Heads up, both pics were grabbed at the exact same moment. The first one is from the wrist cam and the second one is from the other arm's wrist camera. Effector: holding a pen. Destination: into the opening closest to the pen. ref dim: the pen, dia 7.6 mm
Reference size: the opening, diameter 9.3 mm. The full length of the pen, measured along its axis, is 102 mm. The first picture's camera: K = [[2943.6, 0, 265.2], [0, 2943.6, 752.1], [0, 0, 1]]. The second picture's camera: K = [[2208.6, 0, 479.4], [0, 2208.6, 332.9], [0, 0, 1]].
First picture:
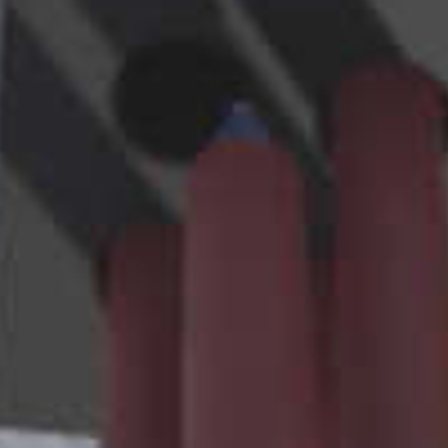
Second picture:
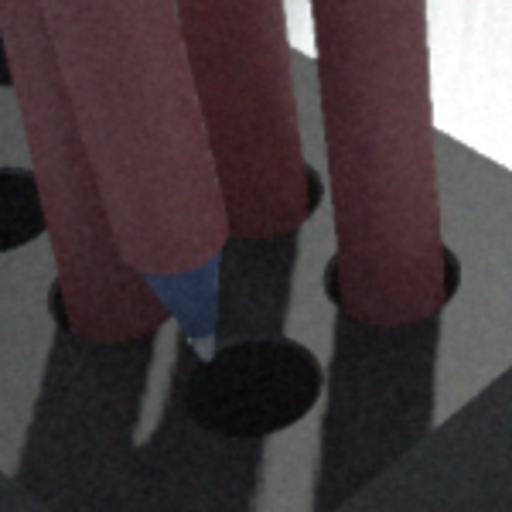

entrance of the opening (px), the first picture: (181, 103)
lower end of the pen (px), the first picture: (241, 107)
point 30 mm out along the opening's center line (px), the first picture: (170, 350)
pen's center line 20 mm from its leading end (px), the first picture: (245, 244)
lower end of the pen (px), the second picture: (207, 357)
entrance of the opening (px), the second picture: (251, 384)
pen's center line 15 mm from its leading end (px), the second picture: (165, 206)
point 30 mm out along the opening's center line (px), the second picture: (197, 38)
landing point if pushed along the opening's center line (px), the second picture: (207, 358)
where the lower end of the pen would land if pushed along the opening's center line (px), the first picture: (241, 106)

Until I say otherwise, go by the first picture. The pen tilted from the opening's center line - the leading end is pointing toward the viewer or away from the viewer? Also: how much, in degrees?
4° away

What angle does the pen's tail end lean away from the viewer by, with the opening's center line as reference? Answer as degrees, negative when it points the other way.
-4

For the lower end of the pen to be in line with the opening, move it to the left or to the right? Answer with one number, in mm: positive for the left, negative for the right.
4

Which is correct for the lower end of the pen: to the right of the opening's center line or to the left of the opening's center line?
right

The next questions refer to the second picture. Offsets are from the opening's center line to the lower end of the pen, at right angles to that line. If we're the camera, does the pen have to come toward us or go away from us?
toward us

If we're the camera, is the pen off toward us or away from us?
away from us
